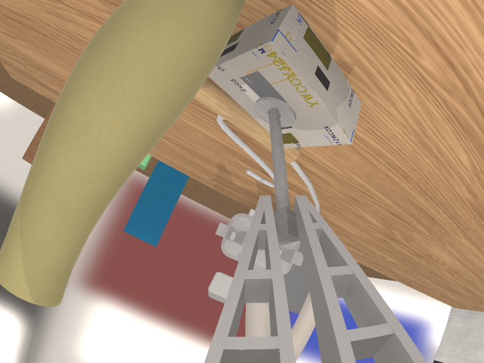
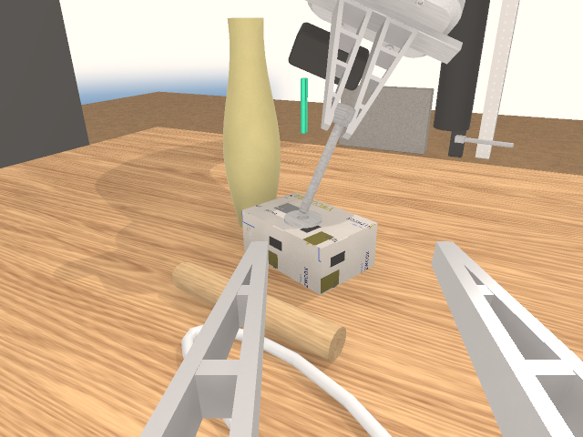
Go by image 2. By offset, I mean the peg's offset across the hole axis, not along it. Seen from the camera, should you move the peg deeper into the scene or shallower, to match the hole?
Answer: Shallower
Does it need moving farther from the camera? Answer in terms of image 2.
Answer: No.
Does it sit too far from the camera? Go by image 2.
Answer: Yes.
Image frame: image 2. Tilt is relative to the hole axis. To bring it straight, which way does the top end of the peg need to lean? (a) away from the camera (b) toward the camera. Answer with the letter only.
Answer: b
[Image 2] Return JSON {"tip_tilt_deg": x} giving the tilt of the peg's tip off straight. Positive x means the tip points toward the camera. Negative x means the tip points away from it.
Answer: {"tip_tilt_deg": 14}
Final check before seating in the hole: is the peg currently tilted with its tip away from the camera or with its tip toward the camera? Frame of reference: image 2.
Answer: It is tilted with its tip 14° toward the camera.
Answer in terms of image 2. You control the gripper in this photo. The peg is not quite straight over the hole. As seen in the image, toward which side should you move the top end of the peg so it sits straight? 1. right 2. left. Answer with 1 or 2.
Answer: 2
